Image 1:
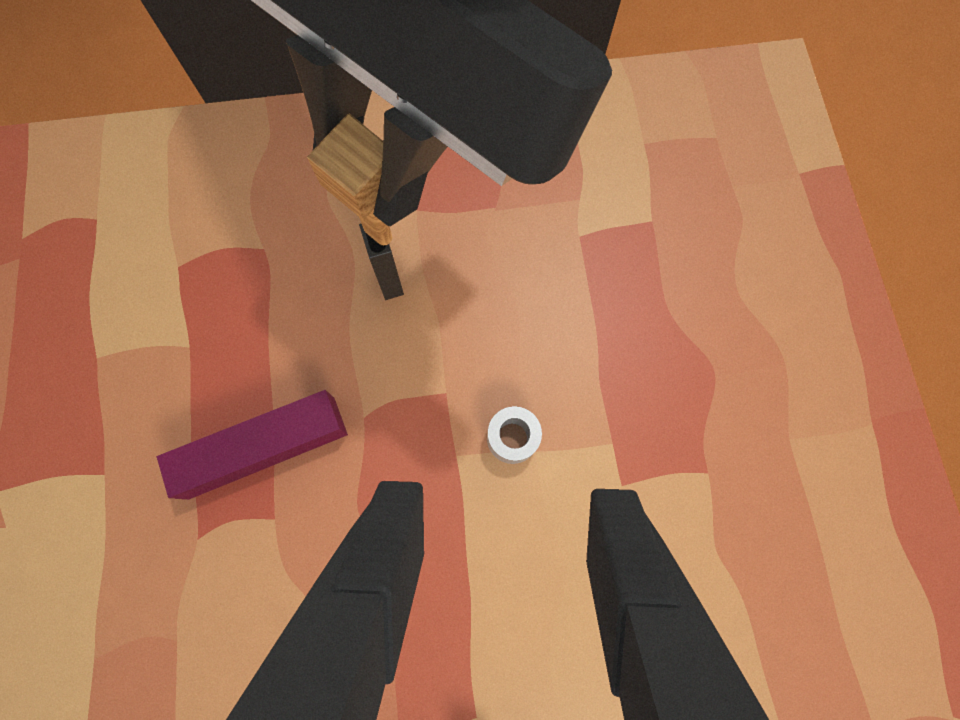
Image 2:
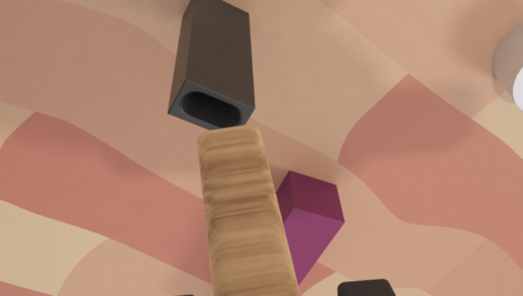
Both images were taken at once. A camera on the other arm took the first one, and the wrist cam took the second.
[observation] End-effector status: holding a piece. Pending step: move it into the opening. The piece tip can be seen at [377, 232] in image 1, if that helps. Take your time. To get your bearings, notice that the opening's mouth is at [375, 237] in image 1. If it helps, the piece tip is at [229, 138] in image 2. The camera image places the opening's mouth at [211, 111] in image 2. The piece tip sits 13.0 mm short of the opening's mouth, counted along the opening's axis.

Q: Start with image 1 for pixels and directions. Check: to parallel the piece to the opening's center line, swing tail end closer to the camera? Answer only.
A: no
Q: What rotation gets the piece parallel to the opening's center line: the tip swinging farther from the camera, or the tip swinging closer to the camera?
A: closer
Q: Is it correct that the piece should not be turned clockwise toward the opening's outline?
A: No
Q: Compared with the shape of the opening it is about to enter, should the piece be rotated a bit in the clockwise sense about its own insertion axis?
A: Yes
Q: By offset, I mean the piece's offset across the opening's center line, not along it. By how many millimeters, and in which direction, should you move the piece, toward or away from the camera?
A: 4 mm away from the camera
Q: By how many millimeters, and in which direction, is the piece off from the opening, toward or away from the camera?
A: 4 mm toward the camera
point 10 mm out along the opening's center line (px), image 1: [372, 229]
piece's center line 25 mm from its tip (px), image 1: [371, 214]
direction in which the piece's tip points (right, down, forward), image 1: [-0.04, 0.13, 0.99]
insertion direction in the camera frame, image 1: [-0.01, 0.25, 0.97]
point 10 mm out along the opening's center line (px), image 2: [210, 132]
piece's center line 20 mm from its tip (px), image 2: [238, 192]
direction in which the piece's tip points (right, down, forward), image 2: [-0.16, -0.66, 0.73]
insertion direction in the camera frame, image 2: [-0.05, -0.62, 0.79]
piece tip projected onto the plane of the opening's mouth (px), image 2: [229, 111]
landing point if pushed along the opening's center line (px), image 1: [381, 243]
